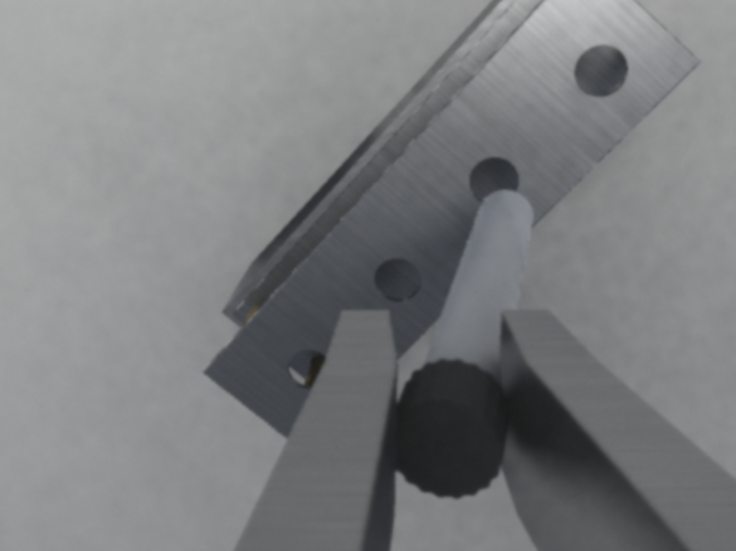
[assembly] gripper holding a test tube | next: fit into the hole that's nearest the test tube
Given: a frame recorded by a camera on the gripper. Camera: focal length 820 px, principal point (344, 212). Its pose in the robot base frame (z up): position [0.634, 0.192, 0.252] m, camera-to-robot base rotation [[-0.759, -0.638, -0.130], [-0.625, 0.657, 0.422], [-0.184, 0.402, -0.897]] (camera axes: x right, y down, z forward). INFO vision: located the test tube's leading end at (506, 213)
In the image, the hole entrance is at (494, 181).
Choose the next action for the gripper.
Tilt the test tube's rear end 10° to the right, pivoting on its leading end. Shift the test tube 0.6 mm to the left and 0.6 mm nearer to the camera. Then guide it straight in.

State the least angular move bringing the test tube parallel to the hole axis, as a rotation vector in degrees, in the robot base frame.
[8, -6, -1]

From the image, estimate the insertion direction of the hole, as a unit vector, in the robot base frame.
[0.00, 0.14, -0.99]

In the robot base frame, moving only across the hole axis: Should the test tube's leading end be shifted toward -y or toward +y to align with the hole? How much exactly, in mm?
0.1 mm +y

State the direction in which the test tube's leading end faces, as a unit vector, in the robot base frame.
[-0.11, -0.01, -0.99]
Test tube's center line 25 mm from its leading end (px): (494, 259)
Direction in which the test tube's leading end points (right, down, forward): [0.27, -0.34, 0.90]
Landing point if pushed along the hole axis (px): (497, 182)
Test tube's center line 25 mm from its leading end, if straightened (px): (518, 255)
